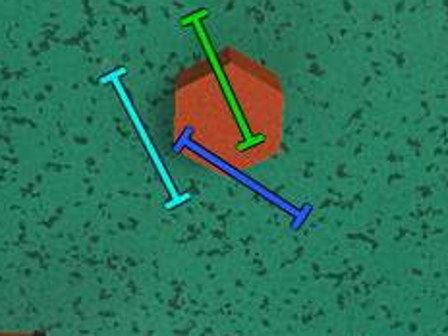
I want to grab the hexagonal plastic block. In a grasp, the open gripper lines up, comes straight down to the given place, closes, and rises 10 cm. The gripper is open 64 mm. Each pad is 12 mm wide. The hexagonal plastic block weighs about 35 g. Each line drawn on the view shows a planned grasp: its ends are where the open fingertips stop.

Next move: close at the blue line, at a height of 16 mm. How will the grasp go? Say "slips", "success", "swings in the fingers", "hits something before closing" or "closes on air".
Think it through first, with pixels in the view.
Open fingertips: (183, 139) and (301, 216)
Way in: a finger hits the hexagonal plastic block at (178, 150).
Answer: hits something before closing
